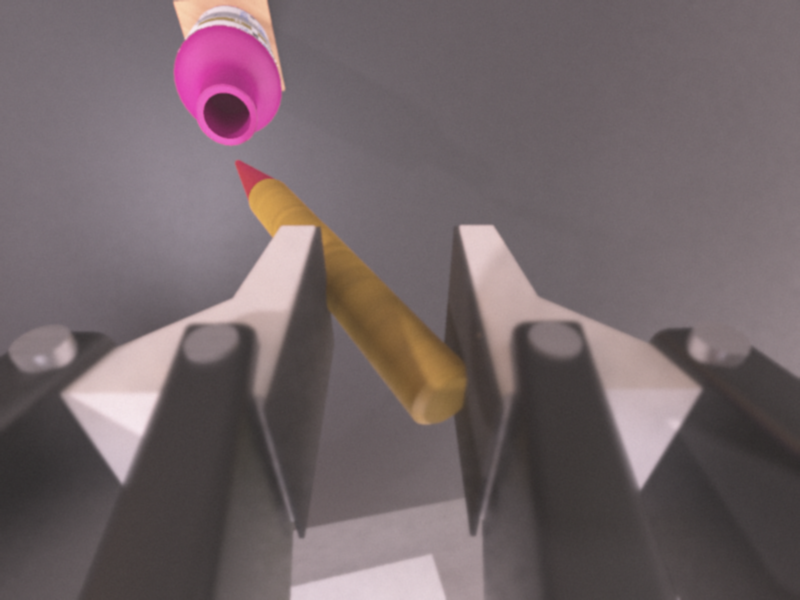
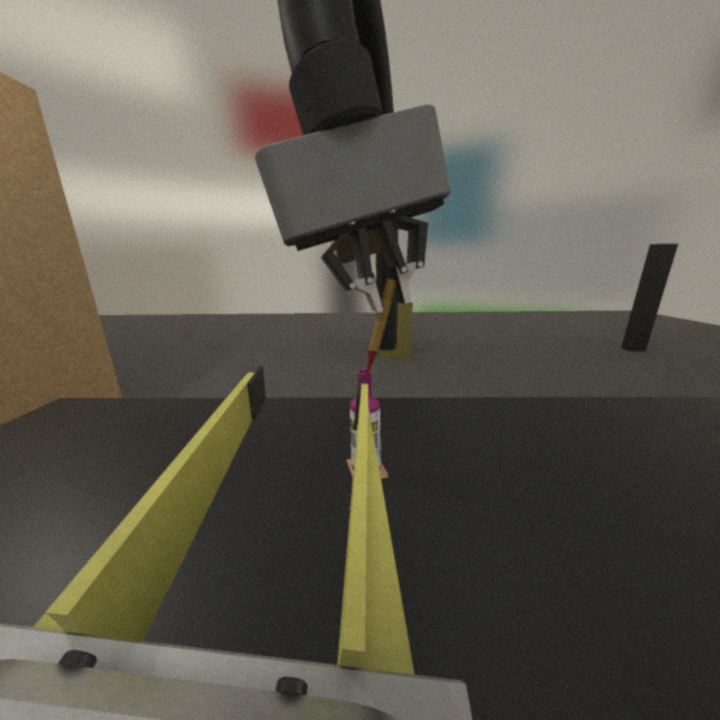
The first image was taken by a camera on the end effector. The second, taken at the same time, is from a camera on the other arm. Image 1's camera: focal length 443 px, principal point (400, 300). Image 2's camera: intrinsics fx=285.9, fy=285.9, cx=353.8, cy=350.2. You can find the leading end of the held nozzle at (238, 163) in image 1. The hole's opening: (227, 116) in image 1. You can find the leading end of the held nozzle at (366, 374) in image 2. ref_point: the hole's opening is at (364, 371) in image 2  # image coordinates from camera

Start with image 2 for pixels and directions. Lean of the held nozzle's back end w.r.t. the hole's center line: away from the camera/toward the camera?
away

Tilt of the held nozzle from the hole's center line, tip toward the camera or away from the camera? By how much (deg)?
toward, 3 degrees

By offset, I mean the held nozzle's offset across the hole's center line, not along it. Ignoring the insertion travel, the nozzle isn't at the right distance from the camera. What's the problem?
It's too close to the camera.

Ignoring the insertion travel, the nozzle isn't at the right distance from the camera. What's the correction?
Move it farther from the camera.

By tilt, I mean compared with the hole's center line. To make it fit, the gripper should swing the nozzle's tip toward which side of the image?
Right
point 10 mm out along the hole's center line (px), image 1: (226, 128)
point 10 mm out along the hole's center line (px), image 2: (363, 361)
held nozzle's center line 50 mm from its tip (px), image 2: (380, 323)
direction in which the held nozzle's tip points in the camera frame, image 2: [-0.25, 0.95, 0.19]
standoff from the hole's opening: 0.4 mm
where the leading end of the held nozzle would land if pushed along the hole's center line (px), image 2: (366, 374)
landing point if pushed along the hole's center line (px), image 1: (238, 162)

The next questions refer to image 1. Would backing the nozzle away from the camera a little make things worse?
Yes

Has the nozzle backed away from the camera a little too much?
Yes
